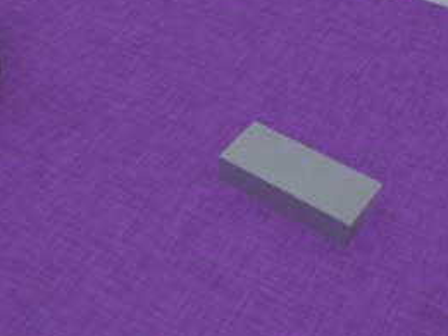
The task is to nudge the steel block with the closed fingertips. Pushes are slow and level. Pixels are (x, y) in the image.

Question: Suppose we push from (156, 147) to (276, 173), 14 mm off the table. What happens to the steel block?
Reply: It slides along with almost no turn.
